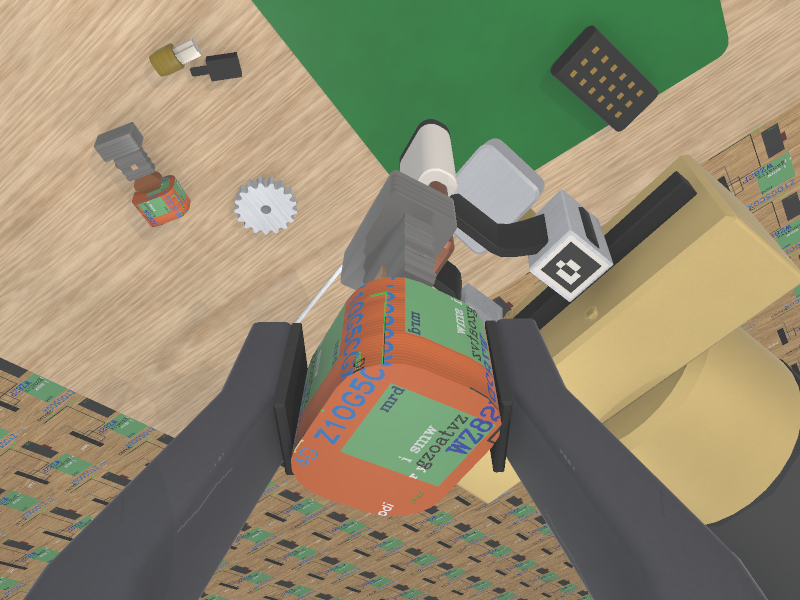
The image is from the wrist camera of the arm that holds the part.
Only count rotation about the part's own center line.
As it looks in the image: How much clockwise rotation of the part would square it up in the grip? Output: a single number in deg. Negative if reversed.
-29.6
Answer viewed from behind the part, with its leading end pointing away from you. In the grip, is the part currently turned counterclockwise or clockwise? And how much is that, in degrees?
clockwise, 29.6°
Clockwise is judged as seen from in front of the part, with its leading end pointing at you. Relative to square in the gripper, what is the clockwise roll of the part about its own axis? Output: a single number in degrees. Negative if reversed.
-29.6
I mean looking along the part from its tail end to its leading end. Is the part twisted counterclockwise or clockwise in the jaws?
clockwise
